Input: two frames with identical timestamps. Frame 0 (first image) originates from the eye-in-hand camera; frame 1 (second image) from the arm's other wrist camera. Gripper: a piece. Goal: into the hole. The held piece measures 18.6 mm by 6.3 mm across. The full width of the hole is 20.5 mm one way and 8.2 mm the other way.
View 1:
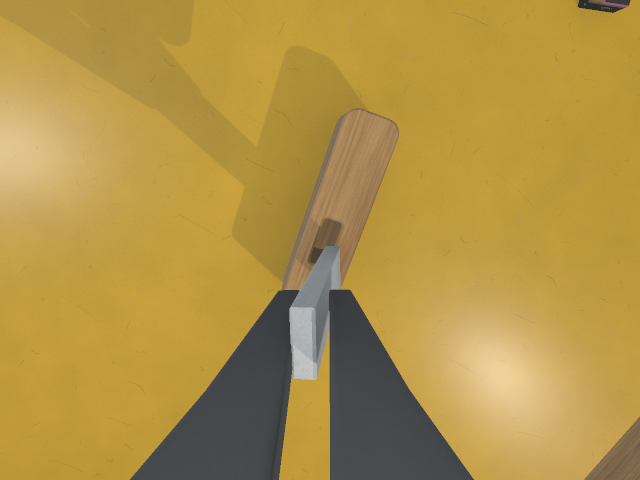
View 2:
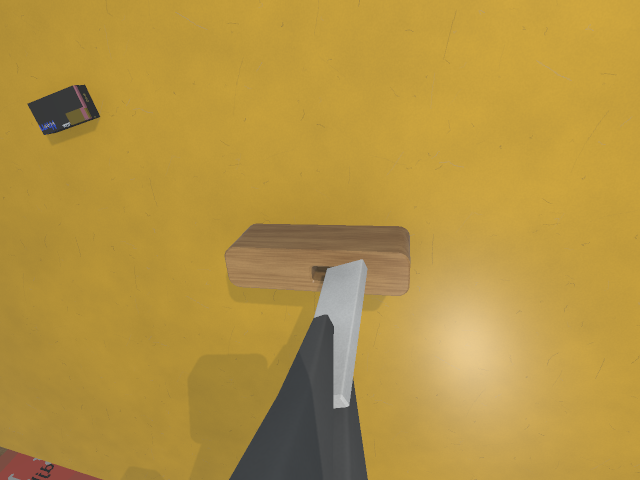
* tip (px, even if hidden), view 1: (332, 267)
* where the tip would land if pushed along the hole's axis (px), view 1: (332, 265)
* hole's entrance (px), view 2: (331, 275)
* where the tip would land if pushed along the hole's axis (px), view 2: (348, 265)
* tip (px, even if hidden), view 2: (347, 267)
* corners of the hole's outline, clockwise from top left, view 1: (324, 217), (343, 223), (326, 268), (308, 262)
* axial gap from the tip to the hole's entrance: 2.7 mm
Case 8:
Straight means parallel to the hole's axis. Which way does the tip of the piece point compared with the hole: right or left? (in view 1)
Right
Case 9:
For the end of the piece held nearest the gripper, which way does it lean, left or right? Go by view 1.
left
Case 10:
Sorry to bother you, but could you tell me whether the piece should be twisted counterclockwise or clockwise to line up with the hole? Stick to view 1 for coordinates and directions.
Clockwise
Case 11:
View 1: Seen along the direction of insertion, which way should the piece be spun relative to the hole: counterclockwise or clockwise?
It should be spun clockwise.
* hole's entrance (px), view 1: (325, 243)
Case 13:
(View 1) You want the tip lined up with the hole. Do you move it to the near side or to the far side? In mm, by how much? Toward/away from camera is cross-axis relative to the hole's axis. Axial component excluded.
near side, 10.1 mm
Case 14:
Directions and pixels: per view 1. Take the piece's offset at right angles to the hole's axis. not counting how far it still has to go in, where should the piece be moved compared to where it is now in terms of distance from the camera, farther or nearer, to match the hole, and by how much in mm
nearer, 10.1 mm
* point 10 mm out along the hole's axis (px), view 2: (327, 285)
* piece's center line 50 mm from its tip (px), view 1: (314, 314)
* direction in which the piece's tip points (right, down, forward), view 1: [0.13, -0.18, 0.97]
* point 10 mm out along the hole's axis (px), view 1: (327, 250)
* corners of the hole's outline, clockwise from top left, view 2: (310, 266), (352, 268), (352, 283), (311, 281)
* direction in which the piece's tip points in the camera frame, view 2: [0.18, -0.56, 0.81]
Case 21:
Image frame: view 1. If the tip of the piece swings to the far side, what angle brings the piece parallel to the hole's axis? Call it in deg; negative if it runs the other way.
-5.2
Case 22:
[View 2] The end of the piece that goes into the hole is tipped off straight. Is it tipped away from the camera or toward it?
toward
